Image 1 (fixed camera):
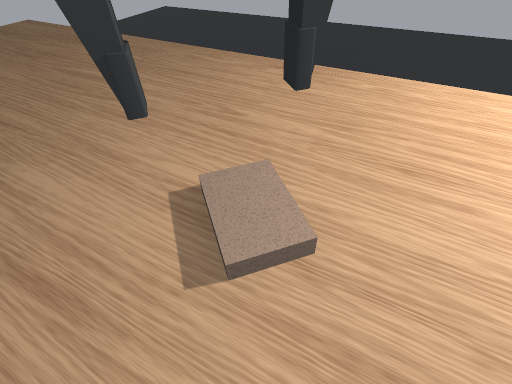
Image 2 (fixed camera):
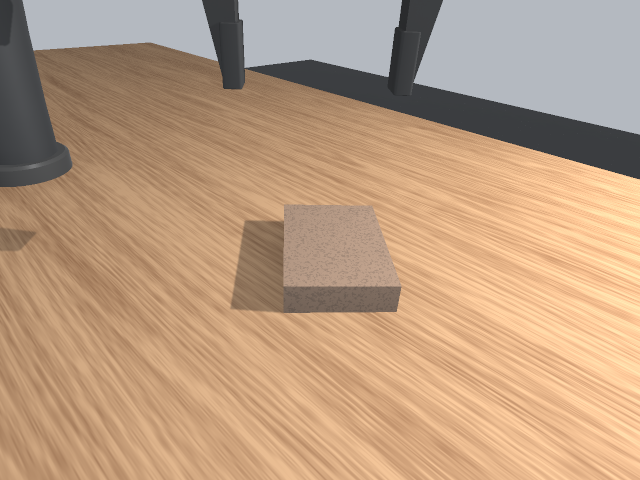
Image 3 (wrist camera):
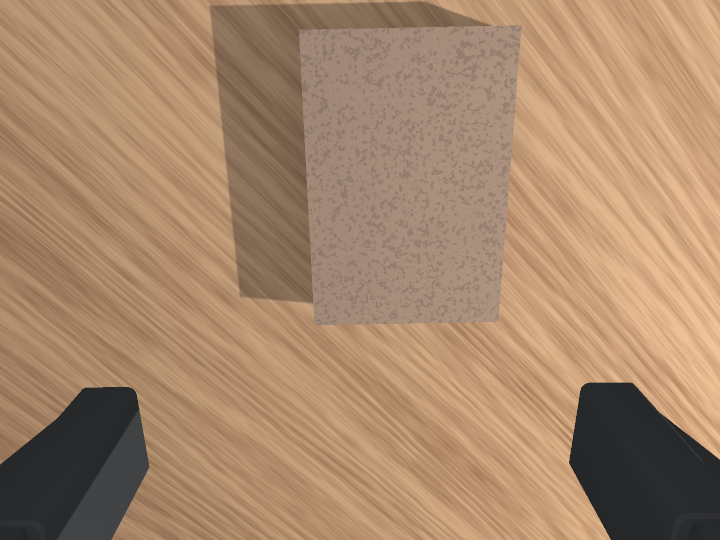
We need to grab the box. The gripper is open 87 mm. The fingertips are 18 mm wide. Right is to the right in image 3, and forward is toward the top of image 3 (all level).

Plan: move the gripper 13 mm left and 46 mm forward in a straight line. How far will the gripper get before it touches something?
All the way
